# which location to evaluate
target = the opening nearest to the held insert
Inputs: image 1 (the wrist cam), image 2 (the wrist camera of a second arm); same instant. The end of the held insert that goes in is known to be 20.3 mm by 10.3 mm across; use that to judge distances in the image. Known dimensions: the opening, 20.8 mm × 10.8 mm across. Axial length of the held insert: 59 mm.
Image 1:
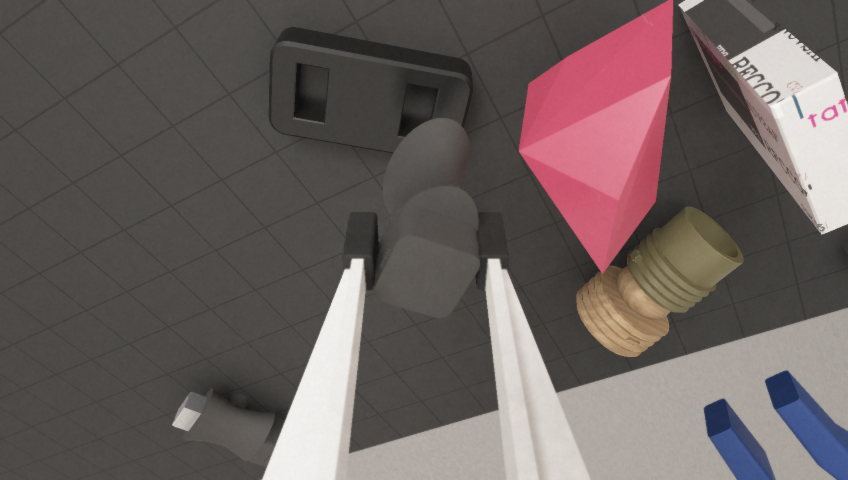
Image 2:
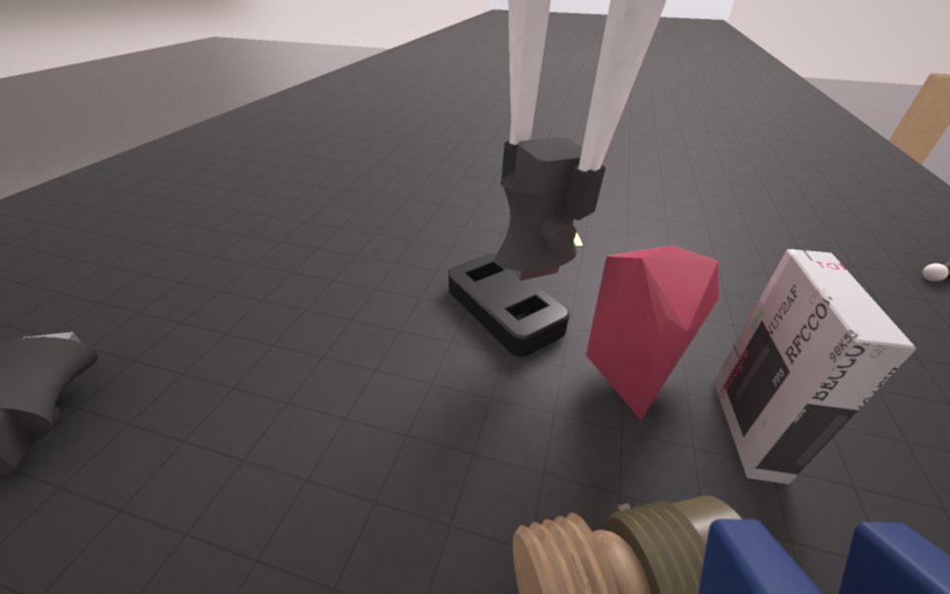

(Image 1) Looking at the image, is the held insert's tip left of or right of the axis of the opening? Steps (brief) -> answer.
Tip at (425, 158), opening at (418, 113)
Gap along the axis ≈ 25.8 mm
Pushed straight in, it lands at (427, 120)
Its miss has a component of 9.6 px right
Scale that way ≈ 2.79 px/mm
Offset = 9.6 / 2.79 = 3.4 mm
=> right
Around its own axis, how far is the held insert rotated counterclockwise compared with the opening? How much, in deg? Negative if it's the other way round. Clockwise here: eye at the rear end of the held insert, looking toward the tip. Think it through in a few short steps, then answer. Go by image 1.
Across its tip, its midline runs from (411, 153) to (439, 163)
Matched to the opening, that would run from (410, 156) to (440, 161)
So it's rolled about 12° clockwise
=> -12
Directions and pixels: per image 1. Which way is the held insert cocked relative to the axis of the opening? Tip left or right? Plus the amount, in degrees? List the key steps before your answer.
Tip at (425, 158)
50 mm back along its center line: (425, 256)
If it were straight, that would be at (420, 259)
The difference has a component of 5.0 px right
At about 3.81 px/mm, that's 5.0 / 3.81 = 1.3 mm
Its rear end leans asin(1.3 / 50) = 1° that way, so its tip points left
=> 1° left
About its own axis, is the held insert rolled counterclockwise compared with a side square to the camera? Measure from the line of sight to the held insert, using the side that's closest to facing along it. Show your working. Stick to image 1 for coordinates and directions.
Across its tip, its midline runs from (411, 153) to (439, 163)
Square to the camera, that would run from (410, 158) to (440, 158)
So it's rolled about 23° clockwise
=> no
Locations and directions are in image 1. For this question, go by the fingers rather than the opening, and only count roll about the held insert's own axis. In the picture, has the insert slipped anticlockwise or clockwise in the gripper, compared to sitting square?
clockwise
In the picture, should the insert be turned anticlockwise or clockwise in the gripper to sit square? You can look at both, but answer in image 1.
anticlockwise
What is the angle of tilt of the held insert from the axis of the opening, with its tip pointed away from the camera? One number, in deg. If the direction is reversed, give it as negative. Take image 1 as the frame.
1
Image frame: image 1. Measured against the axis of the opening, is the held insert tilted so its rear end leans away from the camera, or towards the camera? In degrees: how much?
1° towards
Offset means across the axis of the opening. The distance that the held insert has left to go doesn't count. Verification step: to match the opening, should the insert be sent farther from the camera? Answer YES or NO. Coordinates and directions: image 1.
NO
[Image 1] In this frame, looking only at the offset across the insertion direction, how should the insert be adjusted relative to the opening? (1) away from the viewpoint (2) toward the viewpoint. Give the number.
2
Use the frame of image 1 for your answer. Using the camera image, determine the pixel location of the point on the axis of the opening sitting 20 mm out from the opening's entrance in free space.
(415, 142)
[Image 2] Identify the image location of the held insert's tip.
(533, 271)
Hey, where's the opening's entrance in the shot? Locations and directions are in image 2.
(527, 306)
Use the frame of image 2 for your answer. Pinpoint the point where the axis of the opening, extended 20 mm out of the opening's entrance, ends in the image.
(530, 275)
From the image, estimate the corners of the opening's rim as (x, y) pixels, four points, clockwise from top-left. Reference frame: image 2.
(505, 308), (535, 294), (549, 305), (518, 320)
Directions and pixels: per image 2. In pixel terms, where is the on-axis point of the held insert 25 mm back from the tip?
(541, 224)
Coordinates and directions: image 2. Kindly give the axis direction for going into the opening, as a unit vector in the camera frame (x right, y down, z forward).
[-0.01, 0.78, 0.63]
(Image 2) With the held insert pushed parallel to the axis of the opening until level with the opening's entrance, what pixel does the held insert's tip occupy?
(528, 312)
